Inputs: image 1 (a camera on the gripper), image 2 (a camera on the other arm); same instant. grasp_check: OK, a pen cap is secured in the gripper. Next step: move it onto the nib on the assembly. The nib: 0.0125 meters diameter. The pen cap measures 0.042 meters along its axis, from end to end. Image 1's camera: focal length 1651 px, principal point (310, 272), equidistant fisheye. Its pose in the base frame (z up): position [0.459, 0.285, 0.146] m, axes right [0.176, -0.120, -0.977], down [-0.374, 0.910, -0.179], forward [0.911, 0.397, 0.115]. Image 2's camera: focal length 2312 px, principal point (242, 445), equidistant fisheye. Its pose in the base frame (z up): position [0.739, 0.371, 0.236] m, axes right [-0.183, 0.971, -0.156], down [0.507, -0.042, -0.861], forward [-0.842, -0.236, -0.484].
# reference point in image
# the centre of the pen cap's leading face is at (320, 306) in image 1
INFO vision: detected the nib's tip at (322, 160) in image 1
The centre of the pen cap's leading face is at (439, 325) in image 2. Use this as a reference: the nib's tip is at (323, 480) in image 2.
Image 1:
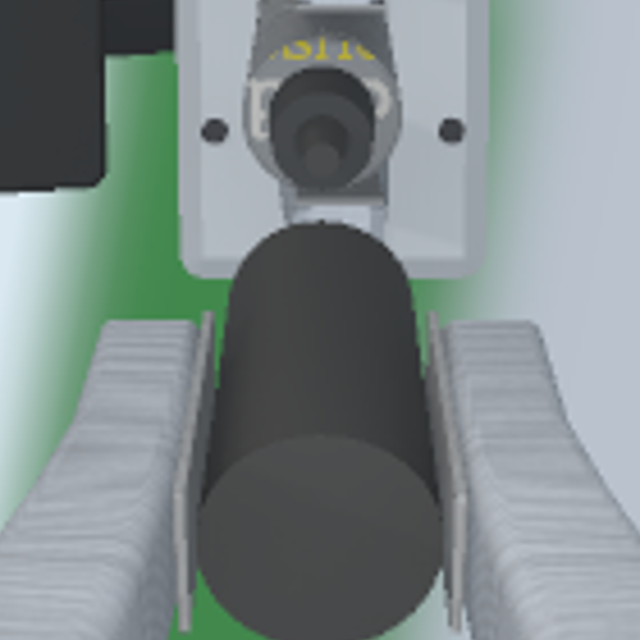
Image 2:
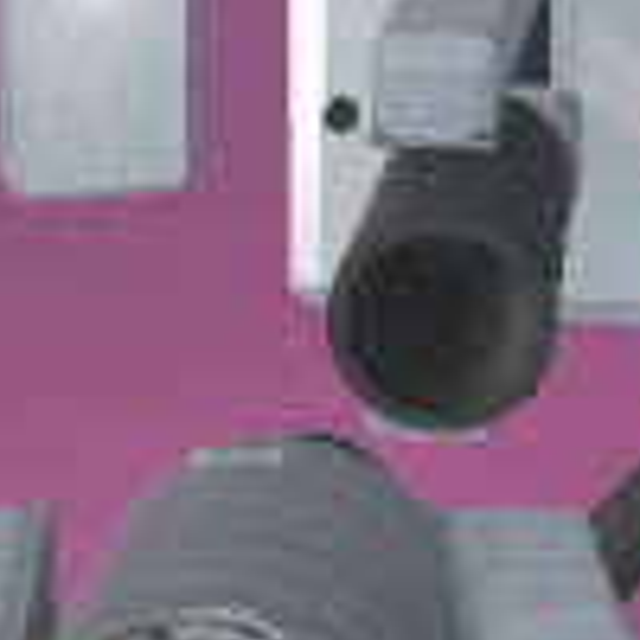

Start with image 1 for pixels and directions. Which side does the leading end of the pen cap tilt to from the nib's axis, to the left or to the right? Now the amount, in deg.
0°

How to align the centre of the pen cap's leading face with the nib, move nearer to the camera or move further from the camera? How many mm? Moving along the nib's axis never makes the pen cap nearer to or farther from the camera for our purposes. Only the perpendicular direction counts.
Nearer, 4 mm
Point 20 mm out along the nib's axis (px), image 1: (322, 222)
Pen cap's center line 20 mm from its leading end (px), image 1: (320, 402)
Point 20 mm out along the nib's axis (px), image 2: (362, 371)
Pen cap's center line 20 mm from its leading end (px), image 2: (460, 248)
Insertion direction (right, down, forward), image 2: [-0.16, 0.36, -0.92]
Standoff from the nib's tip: 30 mm
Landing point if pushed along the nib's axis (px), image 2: (396, 483)
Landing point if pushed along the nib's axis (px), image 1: (321, 199)
